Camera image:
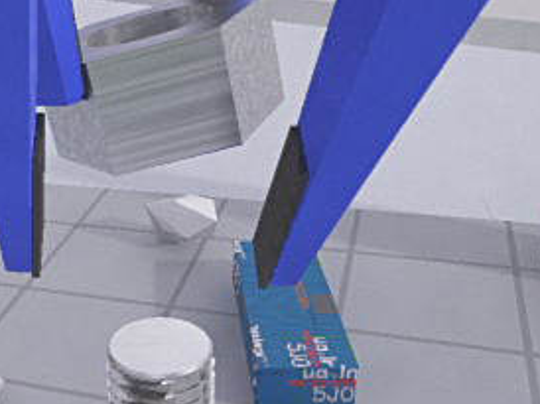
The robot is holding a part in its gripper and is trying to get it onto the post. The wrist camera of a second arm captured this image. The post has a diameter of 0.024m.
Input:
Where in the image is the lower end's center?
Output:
[169, 130]
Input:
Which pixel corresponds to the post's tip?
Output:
[159, 344]
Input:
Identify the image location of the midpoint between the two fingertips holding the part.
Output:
[148, 69]
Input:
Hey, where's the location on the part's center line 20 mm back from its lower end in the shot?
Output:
[146, 27]
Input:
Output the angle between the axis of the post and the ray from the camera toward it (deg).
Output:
56°
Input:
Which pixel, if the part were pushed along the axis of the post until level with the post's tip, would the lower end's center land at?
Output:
[173, 335]
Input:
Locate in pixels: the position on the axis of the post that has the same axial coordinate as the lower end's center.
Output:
[153, 136]
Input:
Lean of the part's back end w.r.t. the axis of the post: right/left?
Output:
left
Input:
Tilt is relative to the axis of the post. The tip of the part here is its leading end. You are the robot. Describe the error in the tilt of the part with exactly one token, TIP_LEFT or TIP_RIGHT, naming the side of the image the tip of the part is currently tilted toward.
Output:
TIP_RIGHT
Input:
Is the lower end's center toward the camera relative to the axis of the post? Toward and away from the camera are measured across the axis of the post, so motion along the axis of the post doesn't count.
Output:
no
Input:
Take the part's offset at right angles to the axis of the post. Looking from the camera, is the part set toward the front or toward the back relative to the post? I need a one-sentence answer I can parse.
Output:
It is set toward the back.
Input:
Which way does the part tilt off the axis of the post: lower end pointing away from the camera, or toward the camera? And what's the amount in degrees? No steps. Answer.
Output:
toward, 2°
